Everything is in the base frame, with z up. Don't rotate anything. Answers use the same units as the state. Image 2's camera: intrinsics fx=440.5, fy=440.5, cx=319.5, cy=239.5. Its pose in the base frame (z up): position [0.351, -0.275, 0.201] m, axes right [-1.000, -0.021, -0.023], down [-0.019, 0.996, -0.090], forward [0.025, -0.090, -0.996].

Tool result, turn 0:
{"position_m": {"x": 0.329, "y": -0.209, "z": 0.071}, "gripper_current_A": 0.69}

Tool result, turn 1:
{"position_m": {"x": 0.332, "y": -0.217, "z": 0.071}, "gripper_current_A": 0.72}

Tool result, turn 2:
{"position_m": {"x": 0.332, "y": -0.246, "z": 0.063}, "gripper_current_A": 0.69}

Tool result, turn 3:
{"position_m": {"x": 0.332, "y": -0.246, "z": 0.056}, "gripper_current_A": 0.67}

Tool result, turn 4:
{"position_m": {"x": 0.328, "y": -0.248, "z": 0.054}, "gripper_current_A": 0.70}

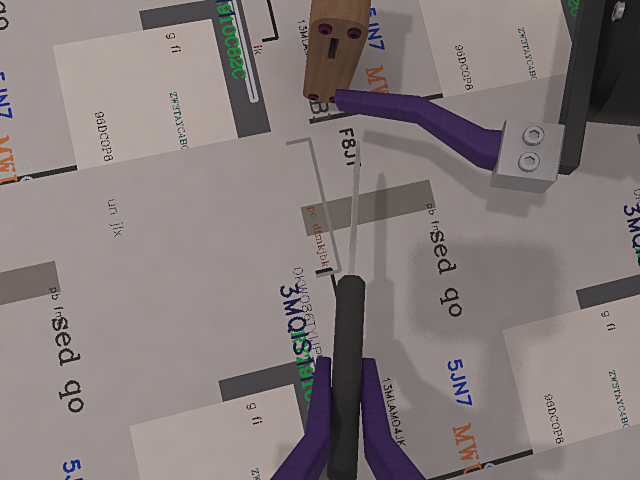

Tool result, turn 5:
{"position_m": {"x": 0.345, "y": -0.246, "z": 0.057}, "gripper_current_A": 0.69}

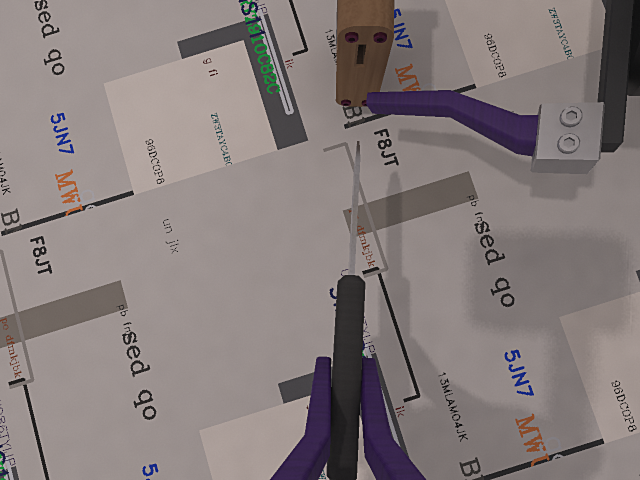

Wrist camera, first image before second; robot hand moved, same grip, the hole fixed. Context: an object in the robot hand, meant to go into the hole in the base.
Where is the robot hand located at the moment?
{"x": 0.345, "y": -0.246, "z": 0.057}
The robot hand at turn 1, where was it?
{"x": 0.332, "y": -0.217, "z": 0.071}
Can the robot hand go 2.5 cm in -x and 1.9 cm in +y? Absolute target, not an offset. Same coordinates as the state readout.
{"x": 0.320, "y": -0.227, "z": 0.057}
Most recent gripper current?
0.69 A
